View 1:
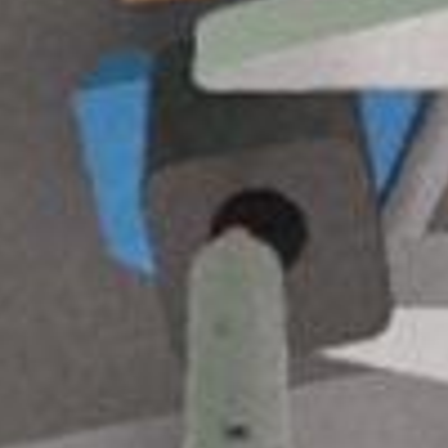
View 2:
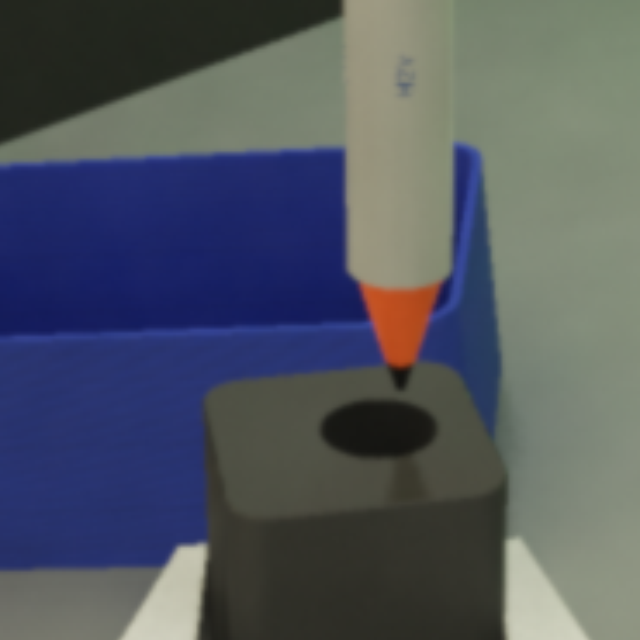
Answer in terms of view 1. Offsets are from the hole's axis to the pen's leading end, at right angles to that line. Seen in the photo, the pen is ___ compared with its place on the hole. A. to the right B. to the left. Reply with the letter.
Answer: B

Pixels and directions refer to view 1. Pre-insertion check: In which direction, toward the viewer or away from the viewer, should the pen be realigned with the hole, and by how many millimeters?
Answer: Away from the viewer, 2 mm
